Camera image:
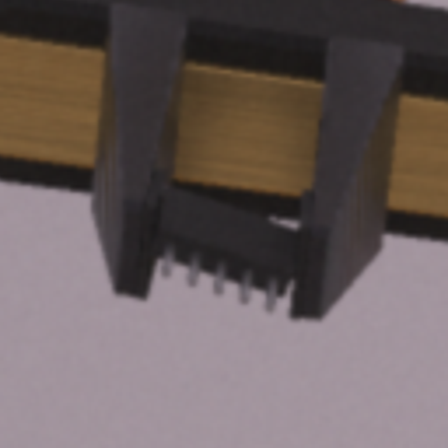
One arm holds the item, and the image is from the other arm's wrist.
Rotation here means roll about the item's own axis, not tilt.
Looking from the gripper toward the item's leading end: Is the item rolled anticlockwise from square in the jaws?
Yes
